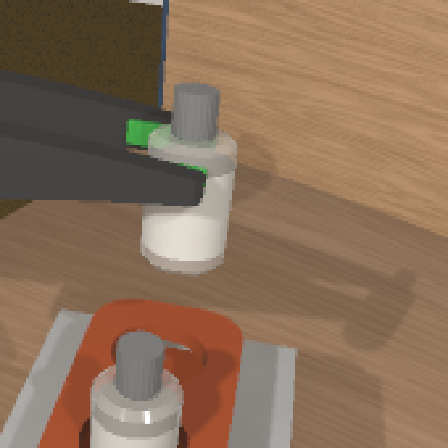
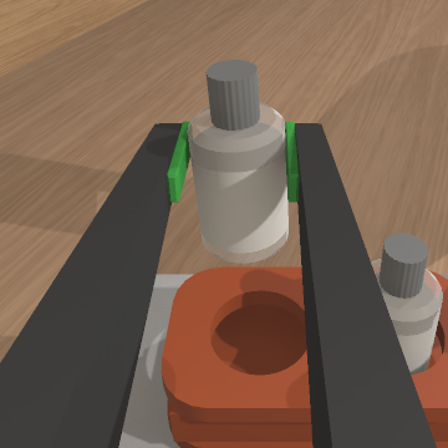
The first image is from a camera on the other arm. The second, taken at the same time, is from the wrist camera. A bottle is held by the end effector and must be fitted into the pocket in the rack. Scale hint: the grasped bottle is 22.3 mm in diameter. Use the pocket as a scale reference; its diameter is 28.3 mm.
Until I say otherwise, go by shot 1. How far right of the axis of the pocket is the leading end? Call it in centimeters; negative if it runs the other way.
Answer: 0.4
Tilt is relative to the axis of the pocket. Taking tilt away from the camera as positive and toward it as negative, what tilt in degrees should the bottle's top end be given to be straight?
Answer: -2°
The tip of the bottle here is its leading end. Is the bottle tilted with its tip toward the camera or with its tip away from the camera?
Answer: It's tilted 2° with its tip toward the camera.
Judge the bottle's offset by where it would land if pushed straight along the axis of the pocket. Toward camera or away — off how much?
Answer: 3 mm away from the camera.
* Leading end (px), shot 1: [181, 258]
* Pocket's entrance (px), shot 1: [159, 352]
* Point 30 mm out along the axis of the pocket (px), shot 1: [167, 265]
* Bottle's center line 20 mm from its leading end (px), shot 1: [188, 191]
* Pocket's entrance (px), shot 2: [260, 329]
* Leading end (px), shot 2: [245, 237]
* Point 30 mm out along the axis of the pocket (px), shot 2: [259, 248]
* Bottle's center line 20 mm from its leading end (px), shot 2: [240, 174]
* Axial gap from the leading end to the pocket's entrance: 3.1 cm
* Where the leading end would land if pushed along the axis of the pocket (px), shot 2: [248, 319]
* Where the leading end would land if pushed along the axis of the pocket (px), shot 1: [172, 347]
